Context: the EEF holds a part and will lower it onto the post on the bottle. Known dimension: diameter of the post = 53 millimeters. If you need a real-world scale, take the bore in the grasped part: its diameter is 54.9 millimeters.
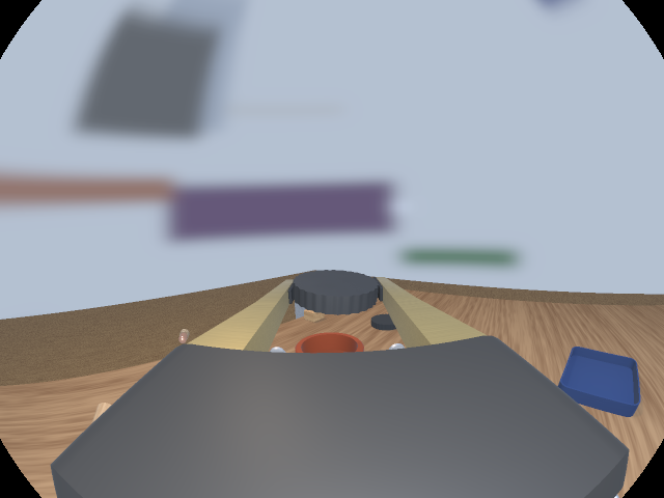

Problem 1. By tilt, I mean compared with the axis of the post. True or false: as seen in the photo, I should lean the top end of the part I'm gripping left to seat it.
True

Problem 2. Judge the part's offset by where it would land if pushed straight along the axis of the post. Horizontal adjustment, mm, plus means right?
-5 mm

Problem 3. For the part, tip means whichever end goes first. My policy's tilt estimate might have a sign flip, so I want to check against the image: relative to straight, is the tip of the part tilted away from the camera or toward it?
The tip is tilted away from the camera.

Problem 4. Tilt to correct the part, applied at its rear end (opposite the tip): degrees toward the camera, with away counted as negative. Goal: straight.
-5.7°
